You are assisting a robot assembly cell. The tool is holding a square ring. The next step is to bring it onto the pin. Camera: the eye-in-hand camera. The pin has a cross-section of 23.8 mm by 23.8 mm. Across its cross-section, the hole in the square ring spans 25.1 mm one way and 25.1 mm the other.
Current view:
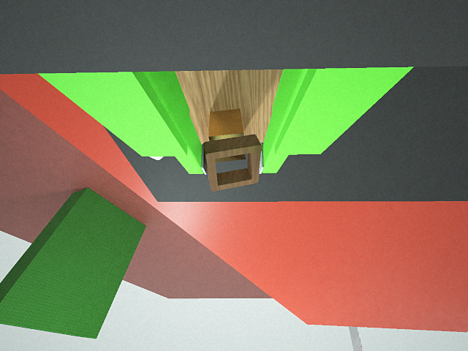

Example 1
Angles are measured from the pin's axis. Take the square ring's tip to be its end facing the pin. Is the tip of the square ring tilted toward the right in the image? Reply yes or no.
no
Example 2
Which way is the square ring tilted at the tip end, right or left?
Left
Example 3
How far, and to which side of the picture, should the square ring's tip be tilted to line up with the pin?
10.3° to the right
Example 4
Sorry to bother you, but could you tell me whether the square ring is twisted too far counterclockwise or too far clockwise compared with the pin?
Clockwise
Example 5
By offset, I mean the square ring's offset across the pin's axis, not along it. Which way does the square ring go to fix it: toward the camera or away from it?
Toward the camera, 5 mm.
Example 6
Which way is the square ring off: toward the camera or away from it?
Away from the camera, 5 mm.
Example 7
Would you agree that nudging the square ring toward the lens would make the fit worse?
No
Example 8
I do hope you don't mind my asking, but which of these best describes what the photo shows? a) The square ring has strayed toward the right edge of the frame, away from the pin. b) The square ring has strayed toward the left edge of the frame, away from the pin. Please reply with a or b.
a
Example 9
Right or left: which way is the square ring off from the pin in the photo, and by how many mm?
Right, 2 mm
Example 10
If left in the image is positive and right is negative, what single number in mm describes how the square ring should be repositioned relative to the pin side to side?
+2 mm
